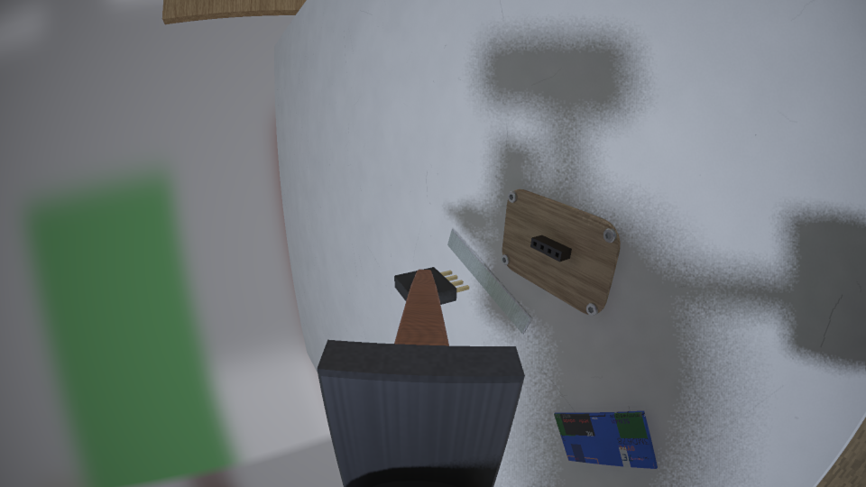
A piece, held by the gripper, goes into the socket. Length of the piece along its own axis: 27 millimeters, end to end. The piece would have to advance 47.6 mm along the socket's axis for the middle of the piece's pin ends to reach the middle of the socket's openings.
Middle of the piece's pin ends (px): (459, 279)
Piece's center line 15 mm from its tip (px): (429, 286)
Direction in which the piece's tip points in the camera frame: [0.89, -0.18, 0.41]
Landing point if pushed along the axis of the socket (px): (534, 258)
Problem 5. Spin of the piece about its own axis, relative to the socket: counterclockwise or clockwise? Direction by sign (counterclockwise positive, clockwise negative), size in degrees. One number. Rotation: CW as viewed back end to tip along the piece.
0
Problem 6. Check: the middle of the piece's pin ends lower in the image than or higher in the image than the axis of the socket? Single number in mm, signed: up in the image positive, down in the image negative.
-2.6
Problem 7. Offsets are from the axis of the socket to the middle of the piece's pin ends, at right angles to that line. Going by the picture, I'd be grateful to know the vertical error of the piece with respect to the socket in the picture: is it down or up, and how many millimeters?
Down, 2.6 mm
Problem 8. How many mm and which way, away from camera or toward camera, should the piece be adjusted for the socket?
9.5 mm toward the camera.
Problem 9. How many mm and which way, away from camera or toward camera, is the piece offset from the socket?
9.5 mm away from the camera.
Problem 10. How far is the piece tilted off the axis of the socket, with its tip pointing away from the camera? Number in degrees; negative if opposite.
-6
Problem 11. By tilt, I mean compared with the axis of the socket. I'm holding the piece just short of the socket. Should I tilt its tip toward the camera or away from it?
Away from the camera.
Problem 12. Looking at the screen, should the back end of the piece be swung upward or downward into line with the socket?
downward
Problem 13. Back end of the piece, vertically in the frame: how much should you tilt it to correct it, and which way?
2°, down
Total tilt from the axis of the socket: 6°
